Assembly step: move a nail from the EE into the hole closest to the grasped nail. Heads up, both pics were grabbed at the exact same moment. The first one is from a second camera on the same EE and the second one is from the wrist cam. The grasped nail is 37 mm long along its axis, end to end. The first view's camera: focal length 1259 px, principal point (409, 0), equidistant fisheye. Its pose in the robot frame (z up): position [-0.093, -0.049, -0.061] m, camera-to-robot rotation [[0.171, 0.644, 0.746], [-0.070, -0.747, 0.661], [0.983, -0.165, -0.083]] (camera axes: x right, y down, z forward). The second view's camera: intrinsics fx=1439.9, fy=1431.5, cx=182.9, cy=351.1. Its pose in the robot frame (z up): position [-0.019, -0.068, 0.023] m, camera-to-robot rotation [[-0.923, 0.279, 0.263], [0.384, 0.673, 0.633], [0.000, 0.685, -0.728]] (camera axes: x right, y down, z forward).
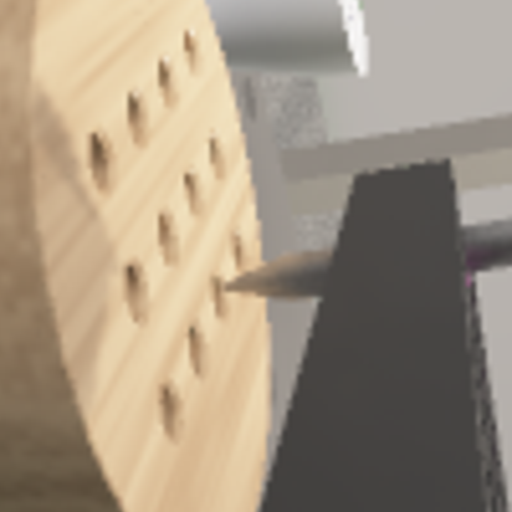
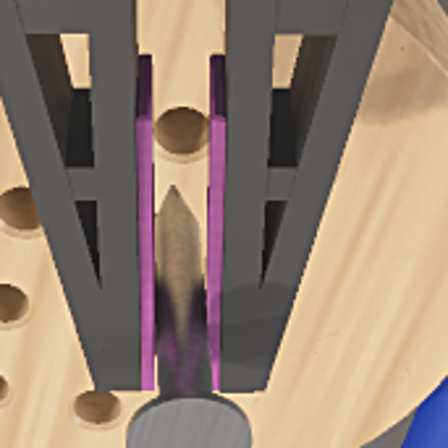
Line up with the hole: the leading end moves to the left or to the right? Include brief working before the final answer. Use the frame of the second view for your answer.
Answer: Leading end at (172, 187), hole at (182, 134)
Gap along the axis ≈ 8.9 mm
Pushed straight in, it lands at (173, 137)
Its miss has a component of 9.2 px to the left
Scale that way ≈ 9.41 px/mm
Offset = 9.2 / 9.41 = 1.0 mm
So: right
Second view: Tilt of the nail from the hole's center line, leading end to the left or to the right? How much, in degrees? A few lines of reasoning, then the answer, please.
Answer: Leading end at (172, 187)
30 mm back along its center line: (185, 386)
If it were straight, that would be at (170, 395)
The difference has a component of 14.6 px to the right
At about 11.57 px/mm, that's 14.6 / 11.57 = 1.3 mm
Its tail end leans asin(1.3 / 30) = 2° that way, so its leading end points to the left
So: left, 2°
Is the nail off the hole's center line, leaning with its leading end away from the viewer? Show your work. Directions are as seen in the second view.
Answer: If it were straight, the nail would be seen about 37° from end-on
It's seen about 35° from end-on
Its tail end leans 37 - 35 = 2° toward the viewer, so its leading end points away from the viewer
So: yes
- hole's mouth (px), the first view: (137, 292)
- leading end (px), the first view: (222, 287)
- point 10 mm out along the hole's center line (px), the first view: (229, 280)
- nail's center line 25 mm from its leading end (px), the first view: (462, 250)
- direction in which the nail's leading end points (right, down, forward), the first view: [-0.97, 0.19, 0.13]
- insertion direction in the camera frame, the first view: [-0.98, 0.17, 0.08]
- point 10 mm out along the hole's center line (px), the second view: (182, 191)
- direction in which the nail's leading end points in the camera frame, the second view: [-0.04, -0.66, 0.75]
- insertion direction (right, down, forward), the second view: [0.00, -0.69, 0.73]
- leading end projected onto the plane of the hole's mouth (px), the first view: (140, 297)
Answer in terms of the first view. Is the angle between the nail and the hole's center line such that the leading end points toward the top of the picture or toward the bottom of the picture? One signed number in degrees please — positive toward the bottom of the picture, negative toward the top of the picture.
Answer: 1
